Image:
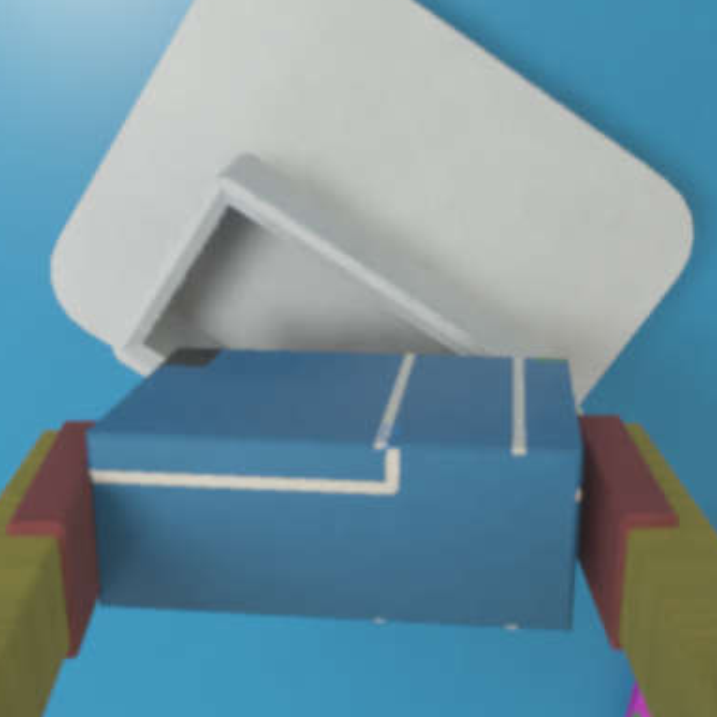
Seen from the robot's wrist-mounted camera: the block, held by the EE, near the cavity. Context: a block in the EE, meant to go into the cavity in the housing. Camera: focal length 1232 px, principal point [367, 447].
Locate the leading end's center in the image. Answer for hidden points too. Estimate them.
[370, 425]

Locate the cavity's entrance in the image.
[349, 385]

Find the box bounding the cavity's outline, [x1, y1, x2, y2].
[139, 205, 557, 547]

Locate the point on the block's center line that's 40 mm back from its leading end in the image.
[332, 526]

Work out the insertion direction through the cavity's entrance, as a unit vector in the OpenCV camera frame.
[0.03, -0.36, 0.93]

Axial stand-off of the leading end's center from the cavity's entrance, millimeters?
11.7 mm

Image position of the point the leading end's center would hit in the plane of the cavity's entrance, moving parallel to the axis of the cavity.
[372, 399]

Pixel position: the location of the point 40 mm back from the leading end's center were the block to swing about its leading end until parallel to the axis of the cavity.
[359, 541]

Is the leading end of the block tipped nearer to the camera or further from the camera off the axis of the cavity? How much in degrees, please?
Further, 2.1°

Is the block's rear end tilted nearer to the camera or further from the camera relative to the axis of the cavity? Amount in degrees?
Nearer, 2.1°

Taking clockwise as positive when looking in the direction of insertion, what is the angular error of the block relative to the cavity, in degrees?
-33.6°

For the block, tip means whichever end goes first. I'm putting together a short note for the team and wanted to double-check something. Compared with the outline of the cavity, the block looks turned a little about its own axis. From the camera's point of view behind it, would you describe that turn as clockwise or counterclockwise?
Counterclockwise

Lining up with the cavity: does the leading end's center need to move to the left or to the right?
Left

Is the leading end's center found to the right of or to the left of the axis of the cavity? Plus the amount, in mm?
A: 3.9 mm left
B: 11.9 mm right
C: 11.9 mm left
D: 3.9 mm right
D

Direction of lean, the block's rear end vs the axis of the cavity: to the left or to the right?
Left

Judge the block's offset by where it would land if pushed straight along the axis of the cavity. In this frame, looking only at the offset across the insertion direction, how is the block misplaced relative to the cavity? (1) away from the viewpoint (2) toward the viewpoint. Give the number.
1

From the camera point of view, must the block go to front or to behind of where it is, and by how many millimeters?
To front, 2.0 mm
